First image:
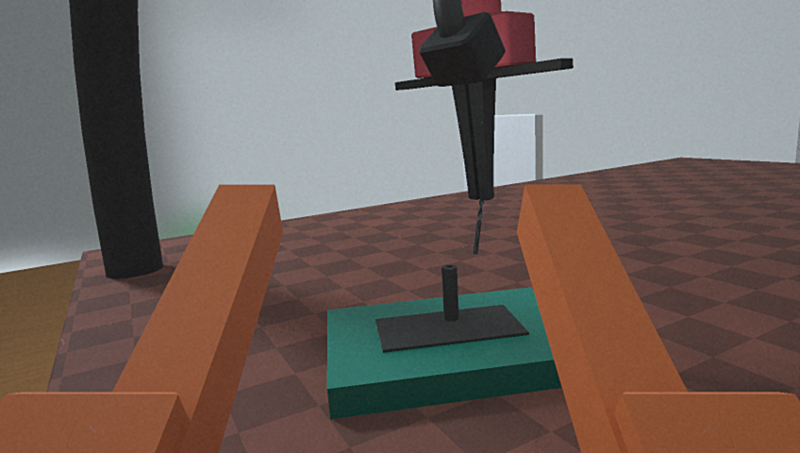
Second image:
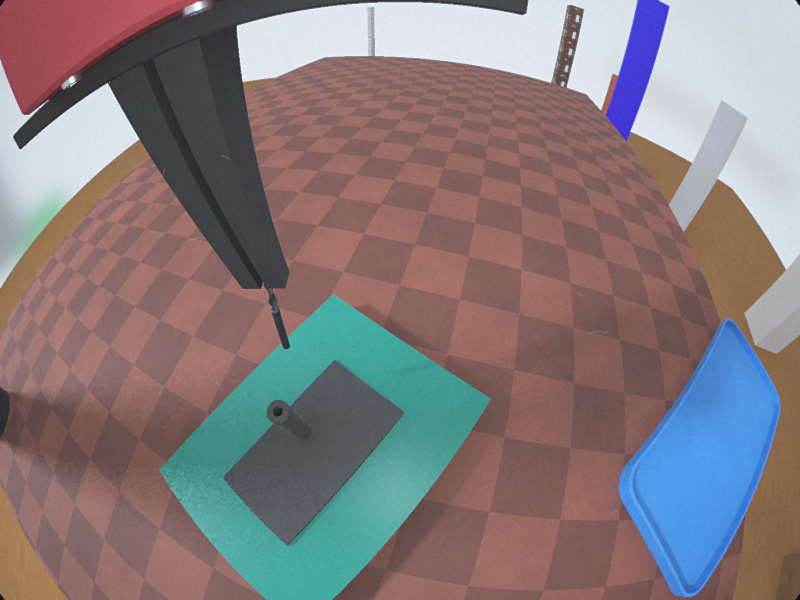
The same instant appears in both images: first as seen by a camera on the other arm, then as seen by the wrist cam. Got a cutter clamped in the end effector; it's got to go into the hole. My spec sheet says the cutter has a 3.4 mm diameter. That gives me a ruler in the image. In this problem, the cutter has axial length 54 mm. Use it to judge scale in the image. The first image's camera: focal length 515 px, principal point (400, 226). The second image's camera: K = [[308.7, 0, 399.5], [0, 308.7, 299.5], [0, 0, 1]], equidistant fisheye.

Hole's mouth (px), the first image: (449, 266)
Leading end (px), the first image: (475, 254)
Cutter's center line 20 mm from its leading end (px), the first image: (478, 226)
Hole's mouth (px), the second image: (277, 411)
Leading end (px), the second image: (286, 346)
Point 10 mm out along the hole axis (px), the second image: (268, 404)
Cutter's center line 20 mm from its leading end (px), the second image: (277, 316)
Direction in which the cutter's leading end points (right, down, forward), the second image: [-0.08, 0.71, 0.70]
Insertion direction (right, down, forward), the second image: [-0.01, 0.59, 0.81]
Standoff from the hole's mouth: 1.5 mm
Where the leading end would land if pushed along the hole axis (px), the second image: (287, 348)
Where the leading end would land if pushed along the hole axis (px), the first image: (475, 256)
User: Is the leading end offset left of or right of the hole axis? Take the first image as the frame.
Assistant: Right
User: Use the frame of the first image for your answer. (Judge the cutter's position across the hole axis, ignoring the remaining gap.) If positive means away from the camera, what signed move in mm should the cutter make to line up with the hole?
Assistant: -22.8 mm
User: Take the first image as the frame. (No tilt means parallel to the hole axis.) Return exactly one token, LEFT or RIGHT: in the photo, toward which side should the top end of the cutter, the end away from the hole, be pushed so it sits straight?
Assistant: LEFT
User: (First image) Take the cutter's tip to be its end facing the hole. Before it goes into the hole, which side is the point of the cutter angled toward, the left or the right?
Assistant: It's angled toward the left.
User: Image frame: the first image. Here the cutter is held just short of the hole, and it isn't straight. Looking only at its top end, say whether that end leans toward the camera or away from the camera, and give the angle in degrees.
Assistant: Away from the camera, 5°
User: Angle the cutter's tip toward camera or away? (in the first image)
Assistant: away
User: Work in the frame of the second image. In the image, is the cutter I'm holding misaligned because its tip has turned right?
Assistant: No
